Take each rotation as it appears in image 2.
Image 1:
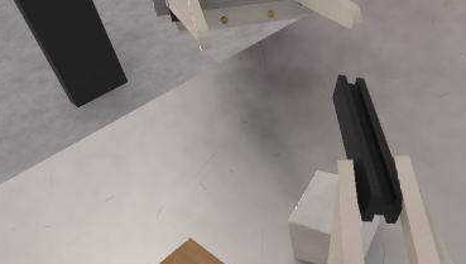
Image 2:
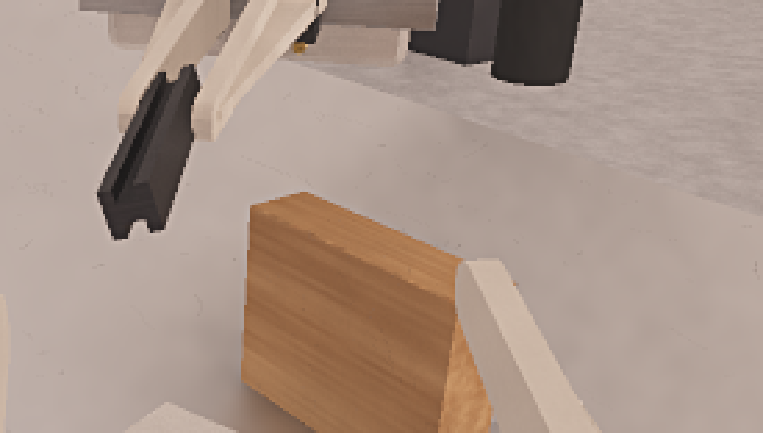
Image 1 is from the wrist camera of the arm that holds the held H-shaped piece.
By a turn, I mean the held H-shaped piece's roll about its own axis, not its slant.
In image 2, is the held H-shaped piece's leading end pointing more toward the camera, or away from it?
toward

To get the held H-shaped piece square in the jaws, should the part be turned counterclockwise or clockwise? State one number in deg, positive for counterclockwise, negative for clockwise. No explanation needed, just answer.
-17

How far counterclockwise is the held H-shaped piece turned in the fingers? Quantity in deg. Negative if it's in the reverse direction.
17
